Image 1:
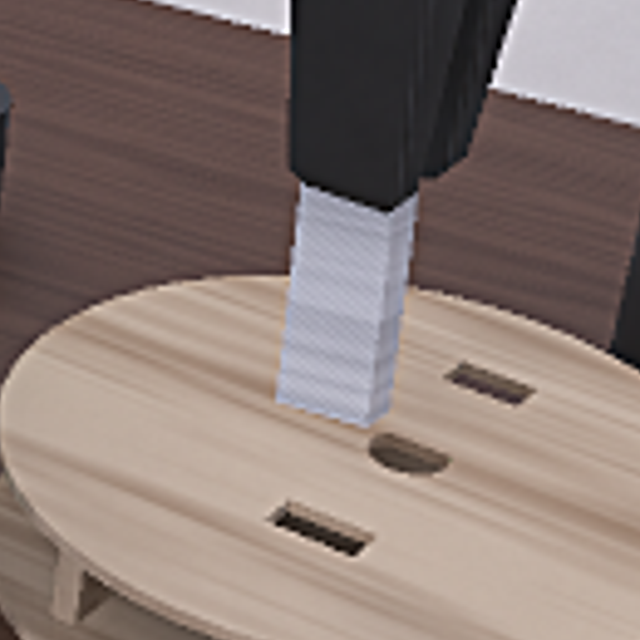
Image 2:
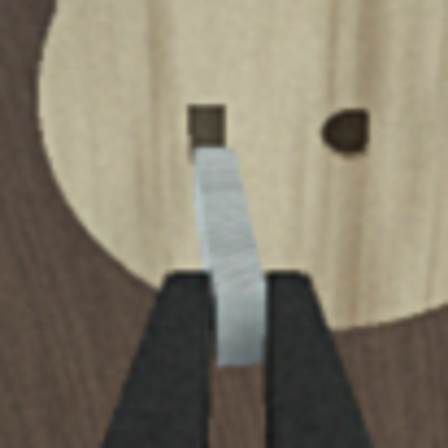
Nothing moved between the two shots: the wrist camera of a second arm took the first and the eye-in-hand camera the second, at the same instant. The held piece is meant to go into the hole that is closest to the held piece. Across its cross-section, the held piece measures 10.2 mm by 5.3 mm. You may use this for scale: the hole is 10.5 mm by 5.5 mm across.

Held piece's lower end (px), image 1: (332,407)
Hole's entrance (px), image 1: (321,528)
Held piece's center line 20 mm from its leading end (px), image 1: (355,223)
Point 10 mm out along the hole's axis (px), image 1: (336,446)
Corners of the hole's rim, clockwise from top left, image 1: (264,520), (289,499), (378,535), (353,557)
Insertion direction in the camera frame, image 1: [-0.05, 0.85, 0.52]
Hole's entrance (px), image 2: (207,135)
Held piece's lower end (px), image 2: (214,182)
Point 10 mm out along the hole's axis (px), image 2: (205,176)
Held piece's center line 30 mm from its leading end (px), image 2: (239,317)
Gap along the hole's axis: 13.6 mm
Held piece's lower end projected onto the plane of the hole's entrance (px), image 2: (215,125)
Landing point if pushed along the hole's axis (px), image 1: (312,517)

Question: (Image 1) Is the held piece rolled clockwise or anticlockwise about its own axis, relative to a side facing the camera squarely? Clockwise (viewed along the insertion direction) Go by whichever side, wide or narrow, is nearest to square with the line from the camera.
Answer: Clockwise

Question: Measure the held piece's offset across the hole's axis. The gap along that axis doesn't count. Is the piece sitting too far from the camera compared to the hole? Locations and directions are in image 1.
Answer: Yes

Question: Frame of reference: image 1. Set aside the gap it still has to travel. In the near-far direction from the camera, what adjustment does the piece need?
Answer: Move it nearer the camera.

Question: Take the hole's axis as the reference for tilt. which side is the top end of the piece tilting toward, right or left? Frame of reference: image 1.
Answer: left

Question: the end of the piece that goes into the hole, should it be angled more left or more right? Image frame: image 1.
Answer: left

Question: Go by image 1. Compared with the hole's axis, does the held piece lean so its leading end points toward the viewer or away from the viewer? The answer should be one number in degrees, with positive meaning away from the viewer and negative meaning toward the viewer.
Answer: -8

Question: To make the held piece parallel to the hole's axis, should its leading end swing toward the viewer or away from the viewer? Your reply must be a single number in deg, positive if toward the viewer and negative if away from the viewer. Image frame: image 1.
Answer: -8

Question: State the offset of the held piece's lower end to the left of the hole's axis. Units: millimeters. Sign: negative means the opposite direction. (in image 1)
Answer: +1.1

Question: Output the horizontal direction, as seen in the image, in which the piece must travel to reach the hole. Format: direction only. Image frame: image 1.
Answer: right

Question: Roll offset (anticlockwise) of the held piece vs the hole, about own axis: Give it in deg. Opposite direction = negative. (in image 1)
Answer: 0

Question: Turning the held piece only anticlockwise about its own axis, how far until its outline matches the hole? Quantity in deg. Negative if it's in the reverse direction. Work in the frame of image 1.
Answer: 0
